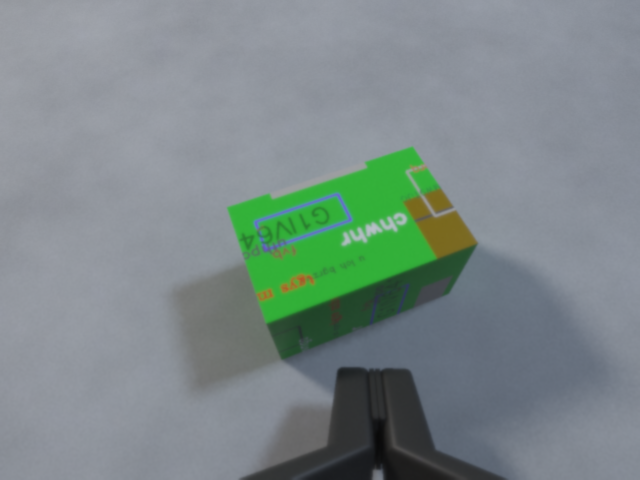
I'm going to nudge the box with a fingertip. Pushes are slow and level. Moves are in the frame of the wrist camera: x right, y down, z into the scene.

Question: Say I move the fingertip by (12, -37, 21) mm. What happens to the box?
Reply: It slides, and turns counterclockwise by about 25° (seen from above).
